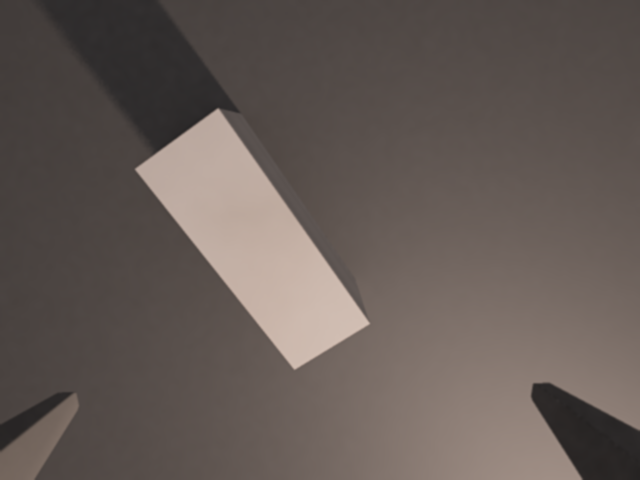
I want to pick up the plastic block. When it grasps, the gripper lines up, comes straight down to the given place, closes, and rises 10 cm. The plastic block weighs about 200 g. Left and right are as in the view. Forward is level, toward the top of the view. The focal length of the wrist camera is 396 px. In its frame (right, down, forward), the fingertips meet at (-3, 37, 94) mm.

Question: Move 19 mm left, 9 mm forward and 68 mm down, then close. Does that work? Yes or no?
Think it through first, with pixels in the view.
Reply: Open fingertips: (121, 266) and (394, 263)
Their height above the table: 57 mm
Way in: clear.
Between the pads: nothing. They close 4 mm short of it.
Answer: No

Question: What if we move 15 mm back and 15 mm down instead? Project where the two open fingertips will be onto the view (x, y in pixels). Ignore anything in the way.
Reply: (117, 409) and (494, 401)

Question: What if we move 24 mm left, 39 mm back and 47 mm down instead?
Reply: (98, 408) and (387, 402)
